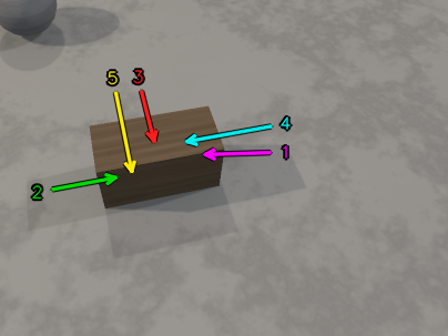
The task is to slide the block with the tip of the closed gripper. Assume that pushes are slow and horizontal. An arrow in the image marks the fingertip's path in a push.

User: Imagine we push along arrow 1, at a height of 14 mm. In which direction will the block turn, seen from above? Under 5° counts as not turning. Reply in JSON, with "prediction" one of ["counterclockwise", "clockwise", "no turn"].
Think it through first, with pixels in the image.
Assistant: The push goes from [269, 152] to [205, 154].
In the image, it goes mostly left.
The center of mass is at [157, 157].
The push's line passes through the center of mass.
Pushing left, through the center of mass, slides it with almost no turn.
Answer: {"prediction": "no turn"}
